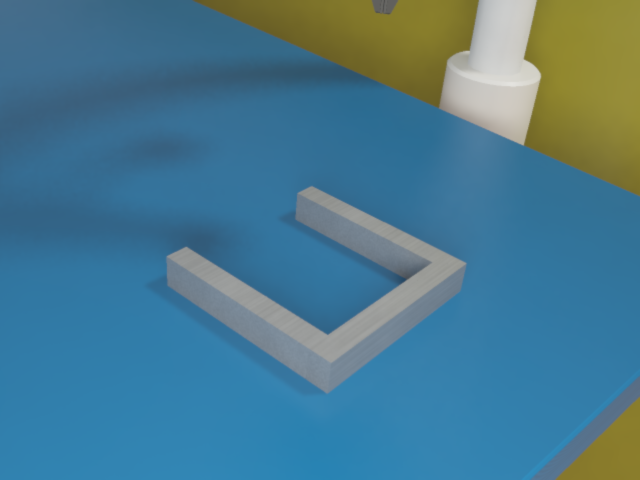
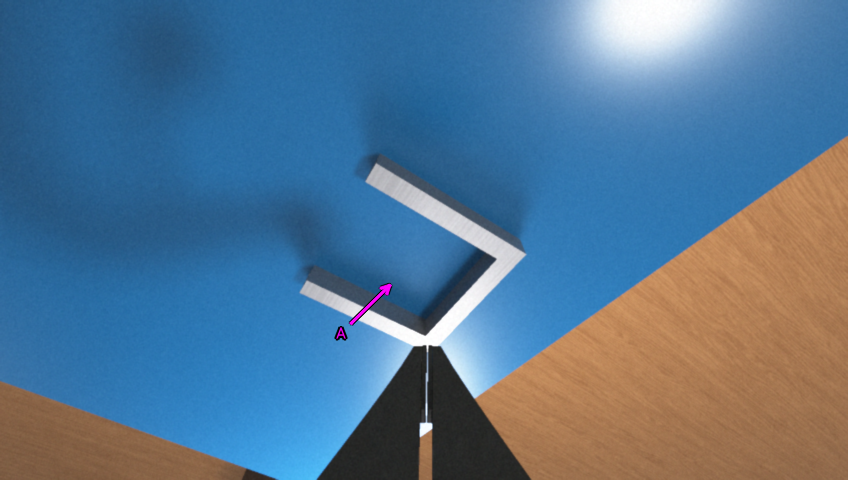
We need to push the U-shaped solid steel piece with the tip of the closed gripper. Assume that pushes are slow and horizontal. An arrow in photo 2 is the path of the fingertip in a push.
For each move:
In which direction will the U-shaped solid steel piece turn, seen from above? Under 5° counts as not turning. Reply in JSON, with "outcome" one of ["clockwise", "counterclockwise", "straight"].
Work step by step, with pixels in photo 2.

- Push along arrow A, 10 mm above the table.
Center of mass: (425, 275)
Path: (351, 323) to (389, 285)
Looking along the push, its line passes 15 mm left of the center of mass.
Pushing on the left turns it clockwise.
Answer: {"outcome": "clockwise"}
